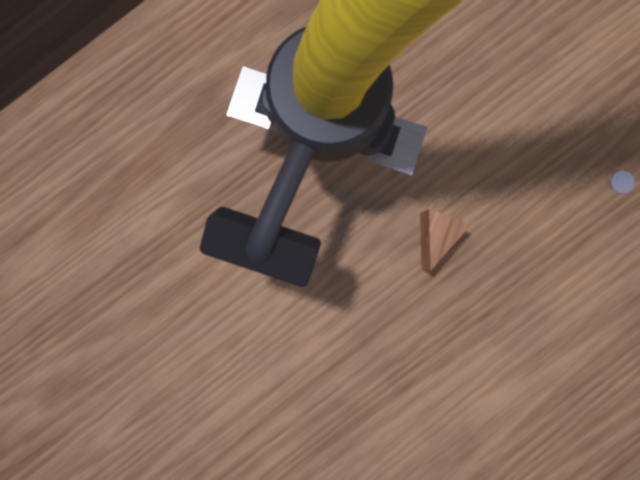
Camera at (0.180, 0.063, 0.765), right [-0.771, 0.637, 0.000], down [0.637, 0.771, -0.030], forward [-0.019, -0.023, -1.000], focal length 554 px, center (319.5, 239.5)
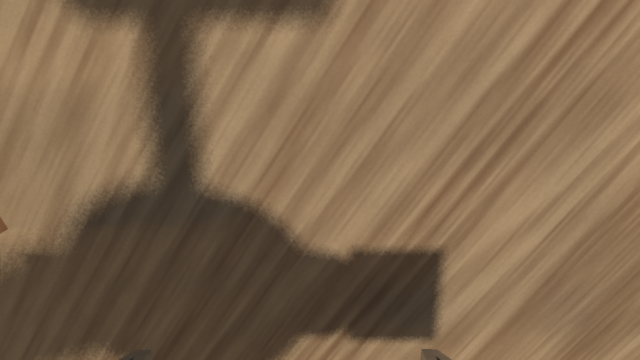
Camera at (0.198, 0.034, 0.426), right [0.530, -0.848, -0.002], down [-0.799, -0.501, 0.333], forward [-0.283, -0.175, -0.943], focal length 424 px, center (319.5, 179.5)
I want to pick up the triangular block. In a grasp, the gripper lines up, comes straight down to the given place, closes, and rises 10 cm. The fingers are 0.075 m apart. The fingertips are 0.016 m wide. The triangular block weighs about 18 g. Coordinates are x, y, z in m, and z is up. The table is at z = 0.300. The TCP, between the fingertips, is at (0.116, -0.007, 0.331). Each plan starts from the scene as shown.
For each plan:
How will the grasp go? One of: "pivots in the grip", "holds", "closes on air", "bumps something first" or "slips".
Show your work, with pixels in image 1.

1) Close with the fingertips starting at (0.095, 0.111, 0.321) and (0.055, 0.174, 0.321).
Open fingertips: (440, 235) and (529, 264)
Their height above the table: 0.021 m
Way in: a finger hits the triangular block at (444, 223).
Answer: bumps something first

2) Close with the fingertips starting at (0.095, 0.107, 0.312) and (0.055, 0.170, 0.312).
Open fingertips: (433, 232) and (521, 261)
Their height above the table: 0.012 m
Way in: a finger hits the triangular block at (440, 219).
Answer: bumps something first

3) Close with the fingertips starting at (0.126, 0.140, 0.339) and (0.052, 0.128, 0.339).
Open fingertips: (438, 290) and (501, 216)
Their height above the table: 0.039 m
Way in: clear.
Between the pads: nothing. They close 0.005 m to the side of it.
Answer: closes on air
